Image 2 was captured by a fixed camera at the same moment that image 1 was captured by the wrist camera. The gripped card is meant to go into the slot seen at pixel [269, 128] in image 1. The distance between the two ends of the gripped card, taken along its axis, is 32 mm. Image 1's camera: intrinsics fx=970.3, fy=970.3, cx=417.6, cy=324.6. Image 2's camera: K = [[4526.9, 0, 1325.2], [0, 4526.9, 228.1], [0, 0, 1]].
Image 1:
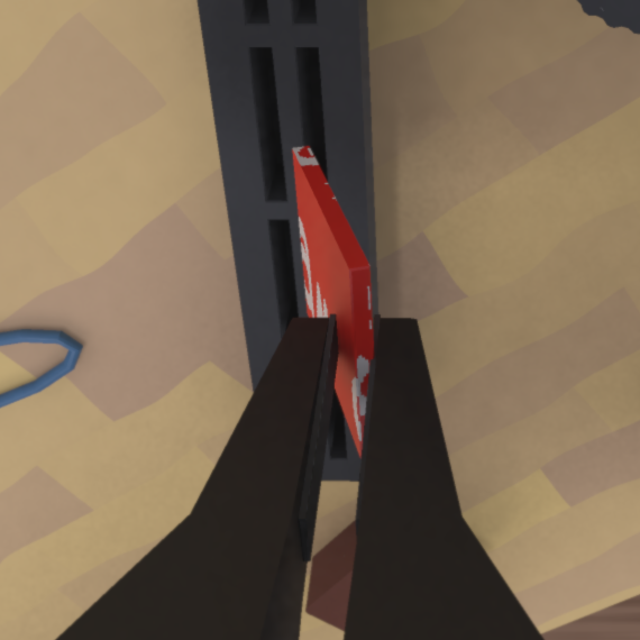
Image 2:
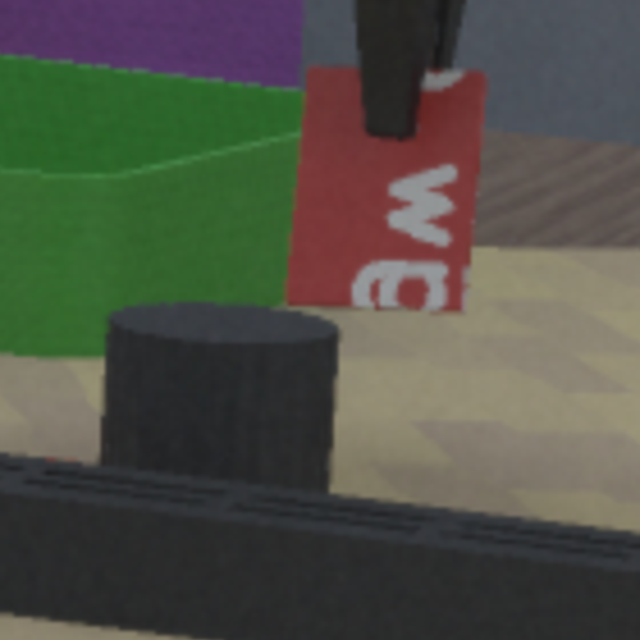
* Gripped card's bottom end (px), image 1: [307, 233]
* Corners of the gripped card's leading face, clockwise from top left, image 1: [291, 147], [308, 145], [322, 309], [307, 312]
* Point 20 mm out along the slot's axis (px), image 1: [247, 194]
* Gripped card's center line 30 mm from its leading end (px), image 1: [361, 358]
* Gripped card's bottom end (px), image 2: [375, 308]
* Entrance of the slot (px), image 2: [324, 518]
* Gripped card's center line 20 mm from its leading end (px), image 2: [389, 159]
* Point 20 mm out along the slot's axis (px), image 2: [333, 367]
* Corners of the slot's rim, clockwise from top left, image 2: [227, 508], [236, 504], [421, 527], [412, 532]
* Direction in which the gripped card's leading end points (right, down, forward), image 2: [-0.06, 0.98, -0.17]
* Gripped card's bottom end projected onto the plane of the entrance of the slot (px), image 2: [362, 507]
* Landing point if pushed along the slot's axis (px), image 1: [327, 140]

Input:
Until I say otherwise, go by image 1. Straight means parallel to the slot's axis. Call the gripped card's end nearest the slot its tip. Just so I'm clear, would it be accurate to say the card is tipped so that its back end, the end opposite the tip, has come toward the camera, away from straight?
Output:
Yes

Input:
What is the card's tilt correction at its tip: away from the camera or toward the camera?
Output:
The tip needs 9.6° toward the camera.

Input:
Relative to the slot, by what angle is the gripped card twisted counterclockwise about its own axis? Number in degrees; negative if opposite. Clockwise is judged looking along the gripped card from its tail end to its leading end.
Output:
0.0

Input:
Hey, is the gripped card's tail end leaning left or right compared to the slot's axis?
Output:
Right

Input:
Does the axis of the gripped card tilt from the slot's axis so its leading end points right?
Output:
No
